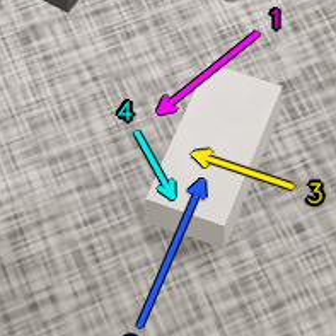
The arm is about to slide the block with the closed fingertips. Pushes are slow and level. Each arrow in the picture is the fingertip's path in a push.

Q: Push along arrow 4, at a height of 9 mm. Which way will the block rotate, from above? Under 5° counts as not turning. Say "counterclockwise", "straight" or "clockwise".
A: counterclockwise

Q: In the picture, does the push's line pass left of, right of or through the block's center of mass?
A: Left of it

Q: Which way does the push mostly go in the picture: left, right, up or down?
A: down

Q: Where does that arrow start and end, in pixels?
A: From (137, 132) to (172, 197)
